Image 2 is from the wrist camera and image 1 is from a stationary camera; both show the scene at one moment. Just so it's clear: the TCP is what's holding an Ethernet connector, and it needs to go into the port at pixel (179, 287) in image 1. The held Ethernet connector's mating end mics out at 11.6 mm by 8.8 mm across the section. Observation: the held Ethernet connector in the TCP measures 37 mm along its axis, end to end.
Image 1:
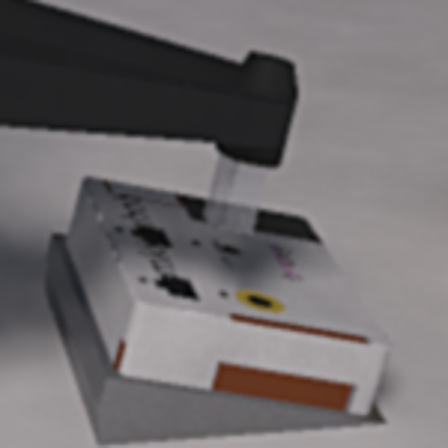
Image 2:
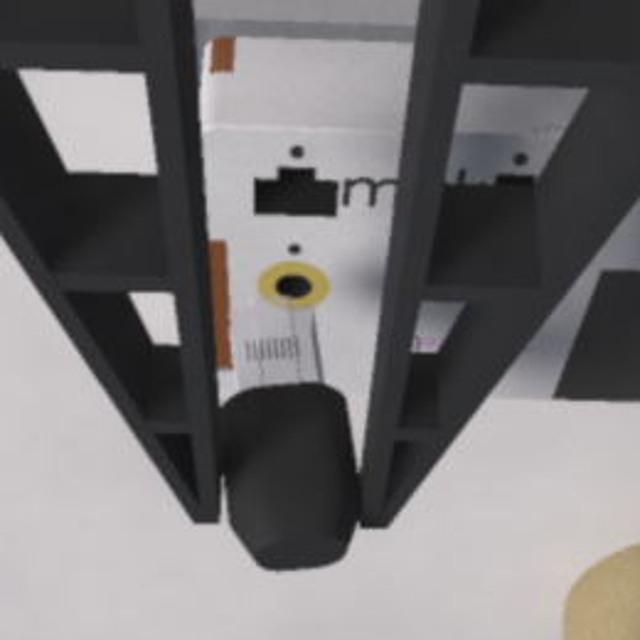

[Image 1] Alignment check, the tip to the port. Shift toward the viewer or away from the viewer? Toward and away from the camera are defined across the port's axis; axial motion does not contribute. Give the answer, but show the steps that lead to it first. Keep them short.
Image 1: tip at [229, 225], port at [179, 287]
Image 2: tip at [270, 321], port at [295, 198]
Let g be the gap along the axis, d the offset away from image 1's camera, and s the offset to the right in image 1
s ≈ 6.7 mm
In image 1 it looks 15.7 mm out along the axis: 0.94 g + 0.34 d = 15.7
In image 2 it looks -2.9 mm across the axis (right is positive): 0.95 d - 0.3 s = -2.9
Solving: g = 17.0 mm, d = -0.9 mm
Answer: Away
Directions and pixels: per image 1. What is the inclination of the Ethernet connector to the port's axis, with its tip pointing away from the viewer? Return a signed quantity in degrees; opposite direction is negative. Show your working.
If it were straight, the Ethernet connector would be seen about 72° from end-on
It's seen about 80° from end-on
Its rear end leans 80 - 72 = 8° away from the viewer, so its tip points toward the viewer
Answer: -8
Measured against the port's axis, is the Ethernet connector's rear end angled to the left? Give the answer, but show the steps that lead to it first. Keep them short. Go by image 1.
Tip at [229, 225]
30 mm back along its center line: [264, 89]
If it were straight, that would be at [268, 94]
The difference has a component of 5.8 px to the left
At about 4.75 px/mm, that's 5.8 / 4.75 = 1.2 mm
Its rear end leans asin(1.2 / 30) = 2° that way, so its tip points to the right
Answer: Yes
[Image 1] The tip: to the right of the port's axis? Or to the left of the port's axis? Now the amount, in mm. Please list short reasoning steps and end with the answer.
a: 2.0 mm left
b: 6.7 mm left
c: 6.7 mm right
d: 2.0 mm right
Tip at [229, 225], port at [179, 287]
Gap along the axis ≈ 17.1 mm
Pushed straight in, it lands at [208, 297]
Its miss has a component of 30.8 px to the right
Scale that way ≈ 4.57 px/mm
Offset = 30.8 / 4.57 = 6.7 mm
Answer: c
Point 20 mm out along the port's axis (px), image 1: [203, 203]
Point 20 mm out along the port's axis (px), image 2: [292, 310]
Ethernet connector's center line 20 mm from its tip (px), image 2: [286, 441]
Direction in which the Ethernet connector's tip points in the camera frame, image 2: [-0.11, -0.90, 0.42]
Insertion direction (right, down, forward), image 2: [0.02, -0.90, 0.43]
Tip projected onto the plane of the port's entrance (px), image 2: [274, 228]
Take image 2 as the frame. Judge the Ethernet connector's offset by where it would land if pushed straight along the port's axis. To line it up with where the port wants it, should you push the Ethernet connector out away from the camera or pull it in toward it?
Pull in
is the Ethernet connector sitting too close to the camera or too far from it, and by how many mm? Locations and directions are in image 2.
too far from the camera, 6.2 mm
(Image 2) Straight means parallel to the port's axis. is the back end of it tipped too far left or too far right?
right
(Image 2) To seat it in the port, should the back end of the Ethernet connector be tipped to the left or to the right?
left
